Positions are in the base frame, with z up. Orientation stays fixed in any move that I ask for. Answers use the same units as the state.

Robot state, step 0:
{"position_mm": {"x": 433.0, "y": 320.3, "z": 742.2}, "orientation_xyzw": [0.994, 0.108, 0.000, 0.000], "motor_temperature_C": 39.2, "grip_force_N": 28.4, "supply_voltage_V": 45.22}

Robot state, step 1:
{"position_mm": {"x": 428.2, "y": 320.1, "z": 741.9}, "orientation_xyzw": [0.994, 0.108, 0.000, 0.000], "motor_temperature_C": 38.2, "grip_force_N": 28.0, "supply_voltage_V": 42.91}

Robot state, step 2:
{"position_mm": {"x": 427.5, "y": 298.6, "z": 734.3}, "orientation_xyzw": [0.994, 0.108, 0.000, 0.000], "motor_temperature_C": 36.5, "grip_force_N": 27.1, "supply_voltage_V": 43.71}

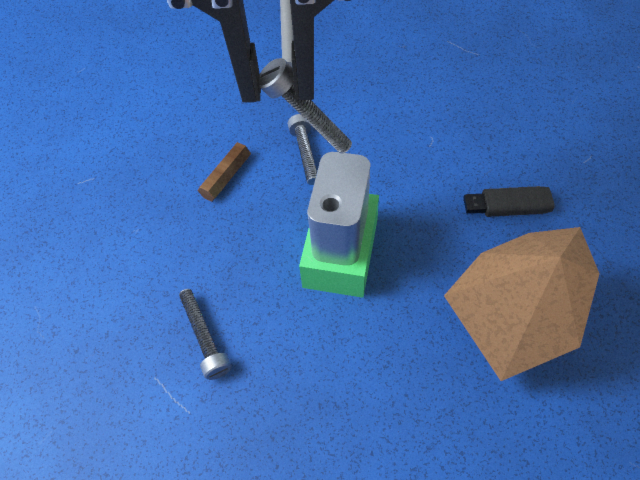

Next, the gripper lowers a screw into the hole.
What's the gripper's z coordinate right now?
734.3 mm
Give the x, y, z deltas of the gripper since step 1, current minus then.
{"x": -0.7, "y": -21.5, "z": -7.6}
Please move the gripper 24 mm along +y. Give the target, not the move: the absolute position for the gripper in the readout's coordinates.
{"x": 427.5, "y": 322.6, "z": 734.3}
